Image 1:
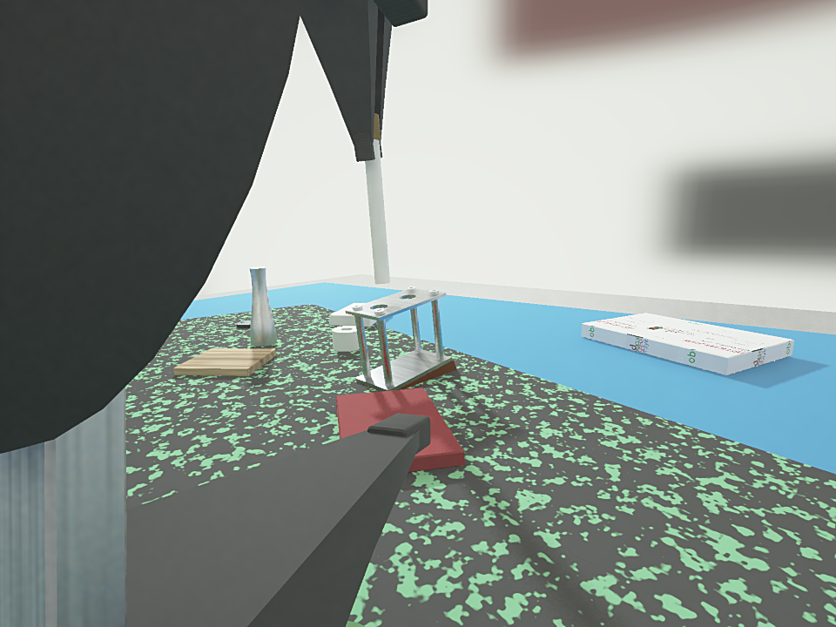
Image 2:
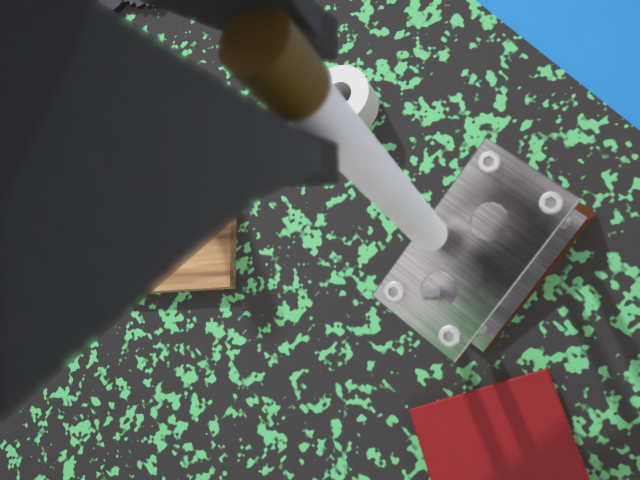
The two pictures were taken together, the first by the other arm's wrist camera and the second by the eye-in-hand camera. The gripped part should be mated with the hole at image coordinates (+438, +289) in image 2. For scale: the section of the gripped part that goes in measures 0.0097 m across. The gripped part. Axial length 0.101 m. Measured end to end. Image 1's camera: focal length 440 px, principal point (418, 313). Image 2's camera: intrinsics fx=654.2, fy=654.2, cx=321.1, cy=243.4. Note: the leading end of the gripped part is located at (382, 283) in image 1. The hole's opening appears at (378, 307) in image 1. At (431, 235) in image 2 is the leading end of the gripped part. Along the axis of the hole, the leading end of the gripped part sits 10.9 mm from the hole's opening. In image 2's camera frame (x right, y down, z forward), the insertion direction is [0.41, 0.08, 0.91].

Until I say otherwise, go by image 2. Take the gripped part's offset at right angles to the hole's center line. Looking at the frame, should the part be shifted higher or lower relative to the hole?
Lower
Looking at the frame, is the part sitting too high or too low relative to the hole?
Too high
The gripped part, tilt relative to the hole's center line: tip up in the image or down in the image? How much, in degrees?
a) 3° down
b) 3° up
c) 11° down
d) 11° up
c
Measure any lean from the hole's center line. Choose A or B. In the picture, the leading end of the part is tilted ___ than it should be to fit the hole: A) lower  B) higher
A
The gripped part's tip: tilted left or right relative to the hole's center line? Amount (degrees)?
0°
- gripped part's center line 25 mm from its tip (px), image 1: (379, 243)
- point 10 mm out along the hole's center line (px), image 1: (376, 290)
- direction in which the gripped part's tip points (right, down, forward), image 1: [0.07, 0.99, 0.10]
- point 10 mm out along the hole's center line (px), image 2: (429, 289)
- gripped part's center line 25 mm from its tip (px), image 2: (405, 207)
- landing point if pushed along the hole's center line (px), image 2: (440, 238)
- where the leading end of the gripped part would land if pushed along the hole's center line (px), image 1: (384, 300)
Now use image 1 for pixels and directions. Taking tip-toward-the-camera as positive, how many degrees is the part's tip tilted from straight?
10 degrees
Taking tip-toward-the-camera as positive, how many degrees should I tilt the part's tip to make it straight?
-10 degrees
